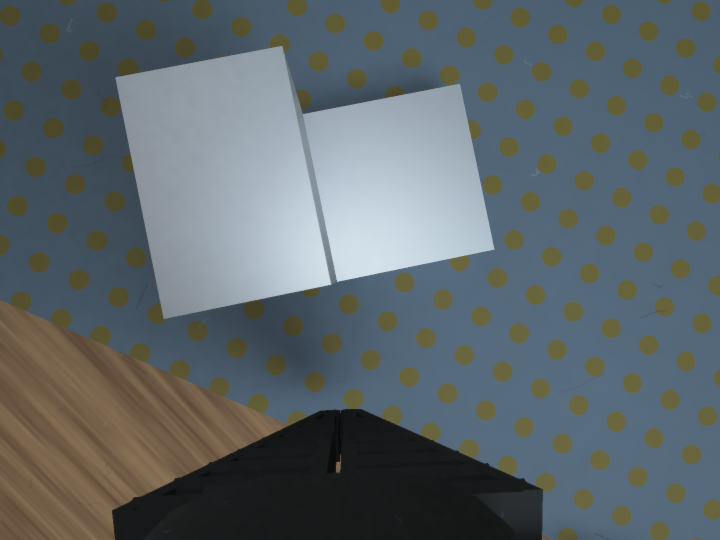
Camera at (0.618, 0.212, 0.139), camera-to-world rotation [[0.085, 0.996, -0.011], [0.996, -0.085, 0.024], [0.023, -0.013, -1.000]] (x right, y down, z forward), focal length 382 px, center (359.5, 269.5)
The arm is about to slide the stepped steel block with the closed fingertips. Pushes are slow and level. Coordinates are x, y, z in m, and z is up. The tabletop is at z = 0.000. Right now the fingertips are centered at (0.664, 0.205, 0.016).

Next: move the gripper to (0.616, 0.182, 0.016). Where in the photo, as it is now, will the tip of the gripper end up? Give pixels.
(256, 277)

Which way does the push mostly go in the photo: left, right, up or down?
up

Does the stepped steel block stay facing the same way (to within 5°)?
No.

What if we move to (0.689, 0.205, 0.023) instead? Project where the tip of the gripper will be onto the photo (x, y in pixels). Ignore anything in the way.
(347, 512)

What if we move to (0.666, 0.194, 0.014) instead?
(308, 428)

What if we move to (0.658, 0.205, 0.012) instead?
(339, 398)

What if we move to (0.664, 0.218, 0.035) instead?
(389, 443)
